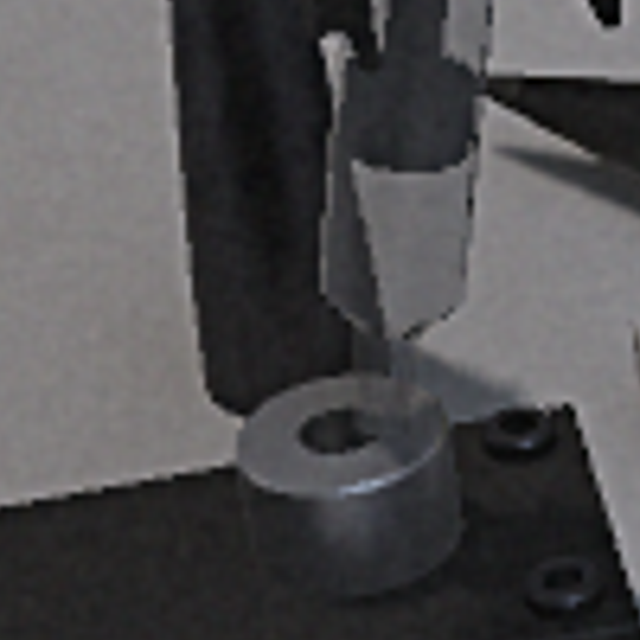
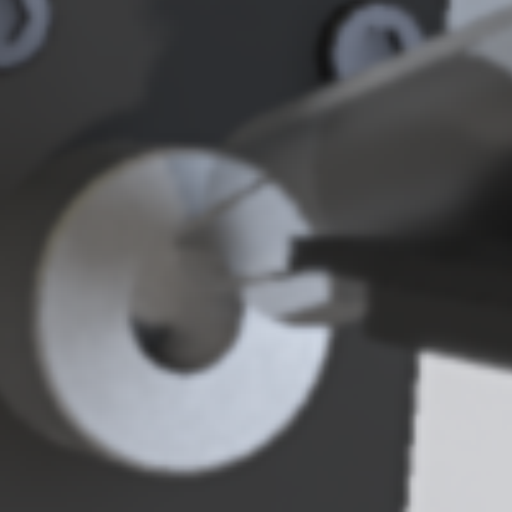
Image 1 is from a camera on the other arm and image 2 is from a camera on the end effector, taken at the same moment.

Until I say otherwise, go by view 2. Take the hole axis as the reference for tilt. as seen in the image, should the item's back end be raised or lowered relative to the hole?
it should be lowered.

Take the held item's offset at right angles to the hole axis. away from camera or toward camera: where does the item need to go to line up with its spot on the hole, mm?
toward camera, 0.8 mm

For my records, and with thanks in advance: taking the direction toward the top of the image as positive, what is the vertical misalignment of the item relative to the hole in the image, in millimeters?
+3.5 mm

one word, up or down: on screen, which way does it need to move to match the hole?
down

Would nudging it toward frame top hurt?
Yes
